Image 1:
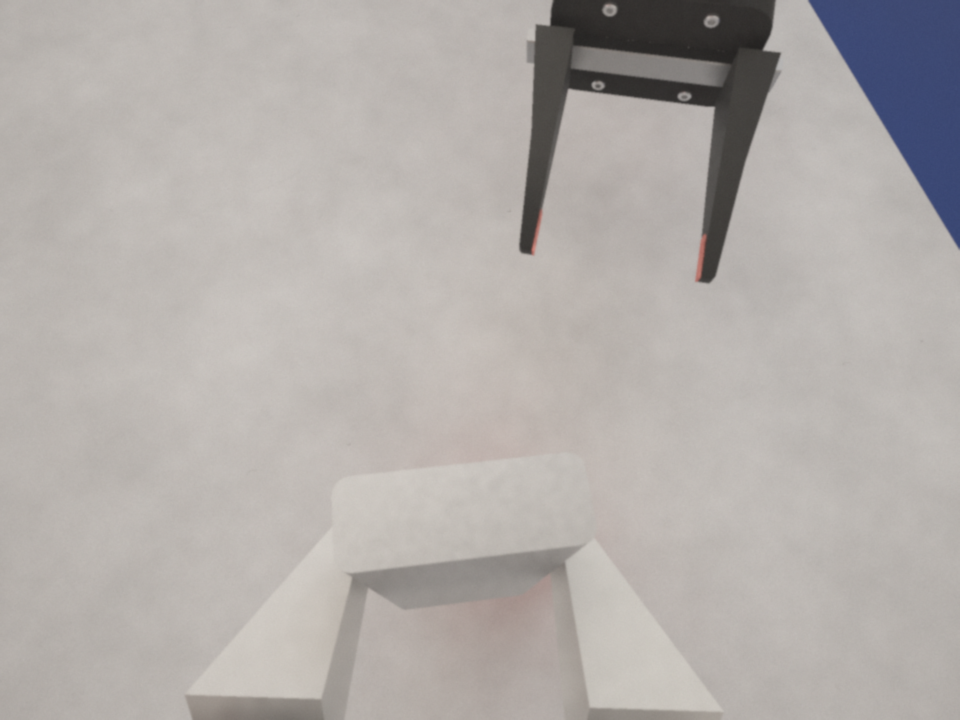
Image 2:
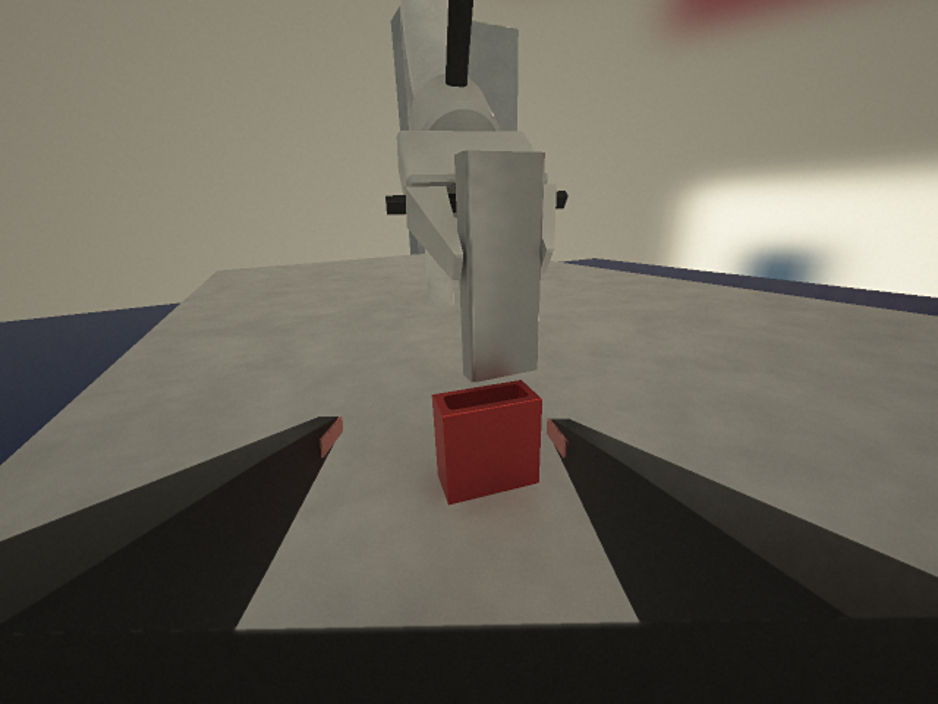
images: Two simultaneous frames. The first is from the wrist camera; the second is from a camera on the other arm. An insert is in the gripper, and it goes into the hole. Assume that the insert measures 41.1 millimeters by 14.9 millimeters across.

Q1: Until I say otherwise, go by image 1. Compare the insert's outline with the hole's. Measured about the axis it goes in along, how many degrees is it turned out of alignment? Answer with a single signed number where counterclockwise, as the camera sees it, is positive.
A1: +5 degrees

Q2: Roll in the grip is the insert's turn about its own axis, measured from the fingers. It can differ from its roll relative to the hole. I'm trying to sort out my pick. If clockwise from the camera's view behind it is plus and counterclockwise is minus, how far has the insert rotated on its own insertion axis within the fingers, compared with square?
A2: -9°

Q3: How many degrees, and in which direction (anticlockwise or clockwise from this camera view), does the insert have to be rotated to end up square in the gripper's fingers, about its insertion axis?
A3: 9°, clockwise

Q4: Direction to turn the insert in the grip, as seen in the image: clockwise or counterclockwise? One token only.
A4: clockwise

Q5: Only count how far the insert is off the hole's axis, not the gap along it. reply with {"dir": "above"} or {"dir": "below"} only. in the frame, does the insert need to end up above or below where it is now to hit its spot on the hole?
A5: {"dir": "above"}

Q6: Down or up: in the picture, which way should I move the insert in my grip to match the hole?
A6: up

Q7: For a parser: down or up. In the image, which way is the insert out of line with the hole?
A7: down

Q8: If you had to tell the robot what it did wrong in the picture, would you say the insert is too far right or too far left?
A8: I'd say it's too far left.

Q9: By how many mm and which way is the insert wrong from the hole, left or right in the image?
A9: 16.0 mm left
